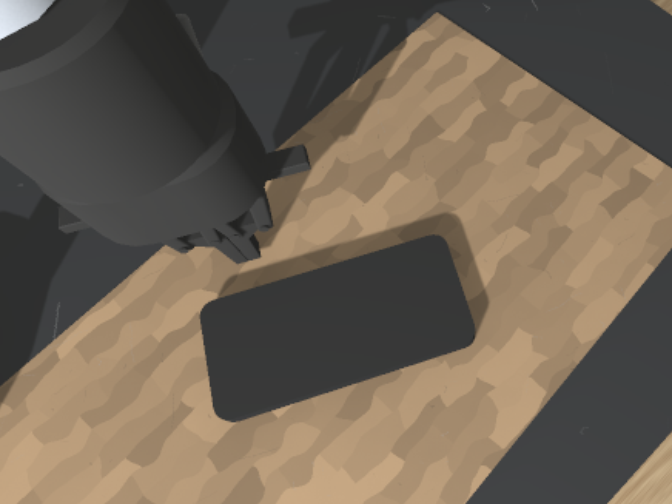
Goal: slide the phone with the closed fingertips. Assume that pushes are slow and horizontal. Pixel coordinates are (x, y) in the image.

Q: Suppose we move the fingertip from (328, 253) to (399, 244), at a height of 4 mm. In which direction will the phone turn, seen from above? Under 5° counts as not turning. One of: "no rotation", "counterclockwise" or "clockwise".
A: no rotation
